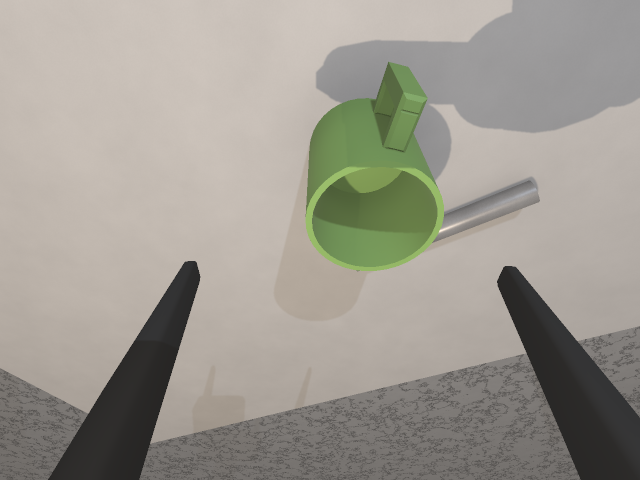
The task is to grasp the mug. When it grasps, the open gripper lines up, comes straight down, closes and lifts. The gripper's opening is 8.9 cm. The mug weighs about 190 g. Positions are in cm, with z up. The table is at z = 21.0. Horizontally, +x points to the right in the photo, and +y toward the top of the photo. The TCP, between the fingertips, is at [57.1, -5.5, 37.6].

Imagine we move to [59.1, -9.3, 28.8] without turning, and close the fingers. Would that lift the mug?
Yes

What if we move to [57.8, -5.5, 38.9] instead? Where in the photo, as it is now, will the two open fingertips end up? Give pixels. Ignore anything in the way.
[214, 302] and [544, 307]

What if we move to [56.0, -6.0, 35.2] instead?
[188, 232] and [439, 236]
